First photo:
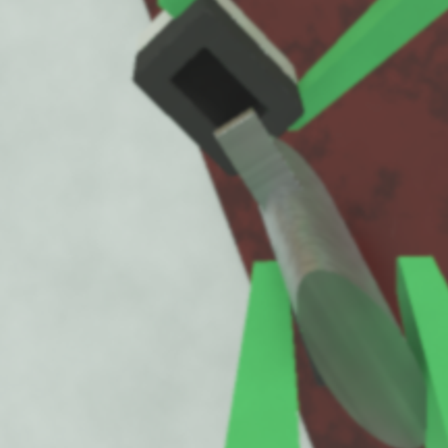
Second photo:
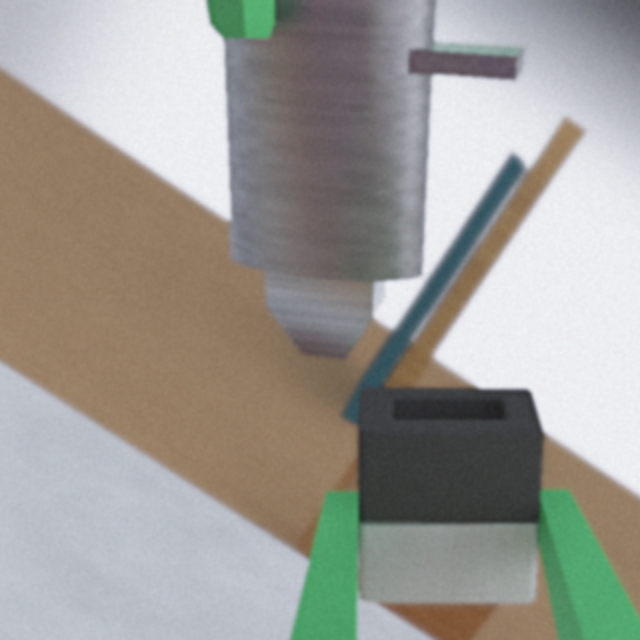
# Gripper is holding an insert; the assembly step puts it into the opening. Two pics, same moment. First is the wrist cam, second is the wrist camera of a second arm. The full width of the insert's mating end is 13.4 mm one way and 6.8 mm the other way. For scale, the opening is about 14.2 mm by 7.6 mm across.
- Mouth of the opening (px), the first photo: (219, 96)
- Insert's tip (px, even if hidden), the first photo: (287, 182)
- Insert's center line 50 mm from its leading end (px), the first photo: (340, 304)
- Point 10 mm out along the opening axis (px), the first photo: (220, 116)
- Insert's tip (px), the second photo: (326, 352)
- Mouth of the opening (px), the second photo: (448, 407)
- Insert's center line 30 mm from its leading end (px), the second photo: (326, 104)
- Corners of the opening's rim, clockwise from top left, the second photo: (392, 397), (502, 397), (507, 418), (392, 418)
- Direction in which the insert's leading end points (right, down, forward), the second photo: [-0.02, 0.86, 0.52]
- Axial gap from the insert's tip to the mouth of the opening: 0.007 m
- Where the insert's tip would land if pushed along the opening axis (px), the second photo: (327, 406)
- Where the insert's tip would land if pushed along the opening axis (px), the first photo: (284, 165)

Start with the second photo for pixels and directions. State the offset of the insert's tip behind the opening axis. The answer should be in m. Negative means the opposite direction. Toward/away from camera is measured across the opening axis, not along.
+0.001

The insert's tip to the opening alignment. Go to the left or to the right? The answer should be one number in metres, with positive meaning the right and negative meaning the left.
+0.015

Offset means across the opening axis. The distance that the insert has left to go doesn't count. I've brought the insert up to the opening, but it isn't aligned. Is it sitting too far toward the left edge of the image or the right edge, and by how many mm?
The left edge, 15 mm

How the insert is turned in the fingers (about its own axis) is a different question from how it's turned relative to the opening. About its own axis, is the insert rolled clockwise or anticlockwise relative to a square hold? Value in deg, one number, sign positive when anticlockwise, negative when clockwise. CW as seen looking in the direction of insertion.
+30

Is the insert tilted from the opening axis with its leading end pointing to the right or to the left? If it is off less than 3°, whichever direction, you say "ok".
ok

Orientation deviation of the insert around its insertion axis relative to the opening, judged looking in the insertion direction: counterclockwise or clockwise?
clockwise

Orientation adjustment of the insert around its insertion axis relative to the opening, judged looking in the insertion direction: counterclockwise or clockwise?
counterclockwise

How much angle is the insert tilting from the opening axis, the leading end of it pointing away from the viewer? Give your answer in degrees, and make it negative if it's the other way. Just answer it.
+5

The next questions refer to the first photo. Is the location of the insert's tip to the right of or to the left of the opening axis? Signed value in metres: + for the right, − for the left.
+0.008

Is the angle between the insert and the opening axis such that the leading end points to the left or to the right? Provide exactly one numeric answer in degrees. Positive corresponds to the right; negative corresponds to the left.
-3

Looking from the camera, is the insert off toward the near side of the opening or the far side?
Far side

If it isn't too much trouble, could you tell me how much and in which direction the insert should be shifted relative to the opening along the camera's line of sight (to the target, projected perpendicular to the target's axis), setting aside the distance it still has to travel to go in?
13 mm toward the camera
